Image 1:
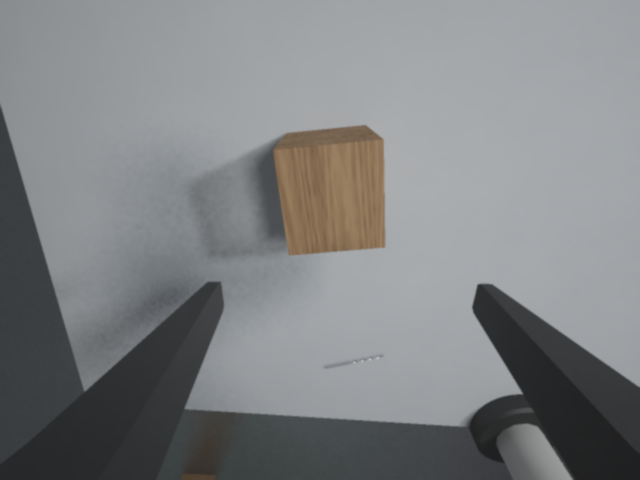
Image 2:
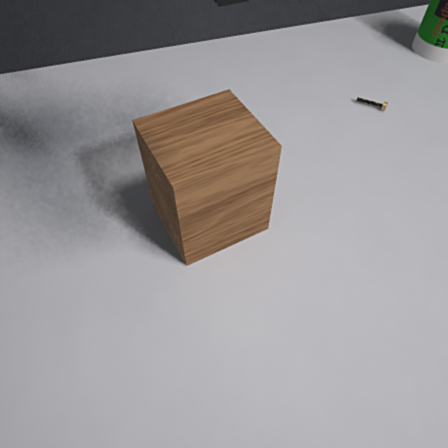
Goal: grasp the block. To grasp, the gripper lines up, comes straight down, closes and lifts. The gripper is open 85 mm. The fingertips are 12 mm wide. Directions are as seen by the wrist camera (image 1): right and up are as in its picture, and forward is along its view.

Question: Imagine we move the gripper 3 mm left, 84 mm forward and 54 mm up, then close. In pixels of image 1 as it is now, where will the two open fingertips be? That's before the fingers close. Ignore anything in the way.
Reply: (260, 179) and (403, 180)

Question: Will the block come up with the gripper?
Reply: Yes.

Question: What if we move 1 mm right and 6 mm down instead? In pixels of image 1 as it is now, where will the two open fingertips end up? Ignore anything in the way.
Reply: (226, 310) and (478, 312)

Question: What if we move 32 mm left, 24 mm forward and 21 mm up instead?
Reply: (161, 232) and (368, 234)

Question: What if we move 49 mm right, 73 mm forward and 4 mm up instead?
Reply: (349, 265) and (500, 266)

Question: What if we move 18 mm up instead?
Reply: (222, 240) and (474, 242)

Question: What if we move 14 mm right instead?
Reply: (263, 293) and (515, 295)

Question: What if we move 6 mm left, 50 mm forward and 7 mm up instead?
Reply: (240, 263) and (414, 264)

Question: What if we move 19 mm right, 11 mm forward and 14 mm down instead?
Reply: (282, 327) and (512, 329)

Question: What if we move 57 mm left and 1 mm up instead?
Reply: (52, 290) and (304, 292)
